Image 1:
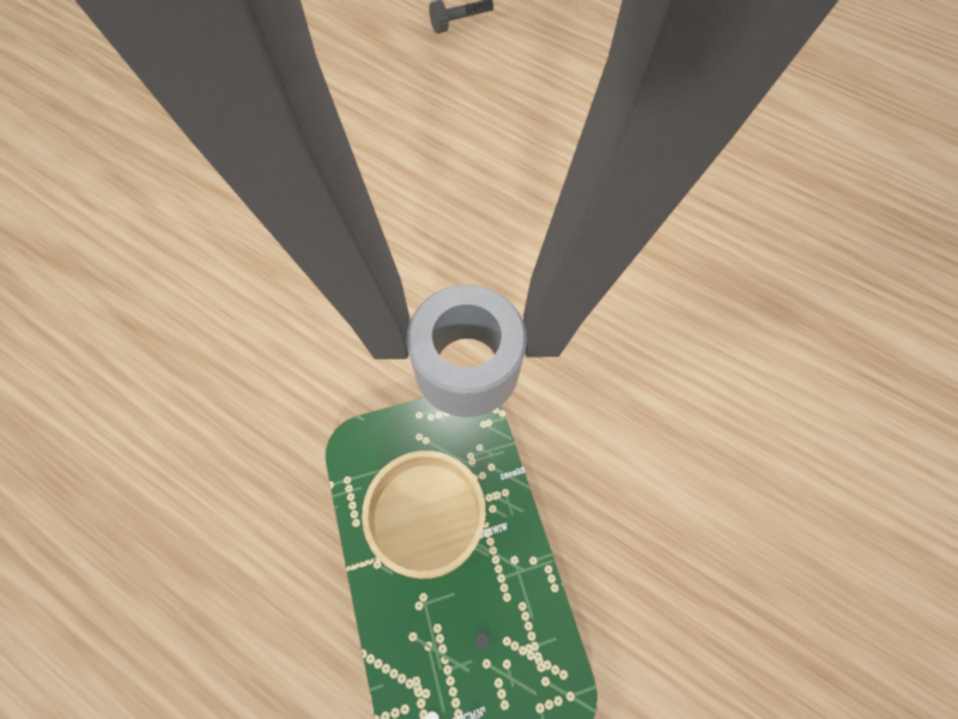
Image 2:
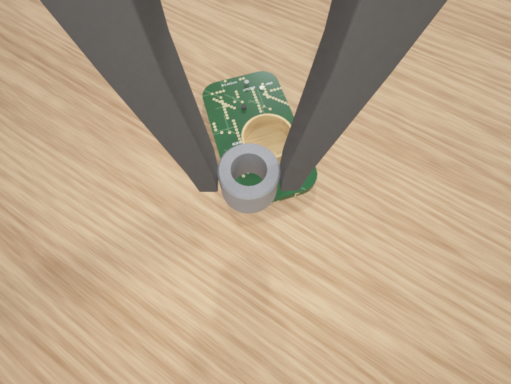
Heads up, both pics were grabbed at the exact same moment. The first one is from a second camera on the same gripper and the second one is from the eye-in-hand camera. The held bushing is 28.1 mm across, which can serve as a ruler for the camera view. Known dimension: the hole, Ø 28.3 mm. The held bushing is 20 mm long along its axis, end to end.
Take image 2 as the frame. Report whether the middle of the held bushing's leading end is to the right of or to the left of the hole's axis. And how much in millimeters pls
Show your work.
Leading end at [249, 187], hole at [267, 135]
Gap along the axis ≈ 8.7 mm
Pushed straight in, it lands at [249, 193]
Its miss has a component of 18.7 px left
Scale that way ≈ 1.78 px/mm
Offset = 18.7 / 1.78 = 10.5 mm
Answer: left, 10.5 mm
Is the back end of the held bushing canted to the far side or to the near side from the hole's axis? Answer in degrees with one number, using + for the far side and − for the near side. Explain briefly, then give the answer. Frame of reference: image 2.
Leading end at [249, 187]
10 mm back along its center line: [249, 178]
If it were straight, that would be at [248, 179]
The difference has a component of 0.3 px to the far side
At about 1.92 px/mm, that's 0.3 / 1.92 = 0.2 mm
Its back end leans asin(0.2 / 10) = 1° that way, so its leading end points to the near side
Answer: +1
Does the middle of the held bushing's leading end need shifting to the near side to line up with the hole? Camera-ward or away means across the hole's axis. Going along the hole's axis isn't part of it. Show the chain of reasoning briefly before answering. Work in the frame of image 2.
Leading end at [249, 187], hole at [267, 135]
Gap along the axis ≈ 8.7 mm
Pushed straight in, it lands at [249, 193]
Its miss has a component of 57.7 px to the near side
Scale that way ≈ 1.59 px/mm
Offset = 57.7 / 1.59 = 36.3 mm
Answer: no
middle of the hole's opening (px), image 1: [424, 511]
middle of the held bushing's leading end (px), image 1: [467, 366]
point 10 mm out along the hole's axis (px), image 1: [422, 505]
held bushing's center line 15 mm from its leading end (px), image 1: [466, 343]
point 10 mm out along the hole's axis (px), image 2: [268, 125]
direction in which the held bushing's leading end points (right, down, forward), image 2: [-0.02, 0.39, 0.92]
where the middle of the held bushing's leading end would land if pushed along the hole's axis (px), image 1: [466, 378]
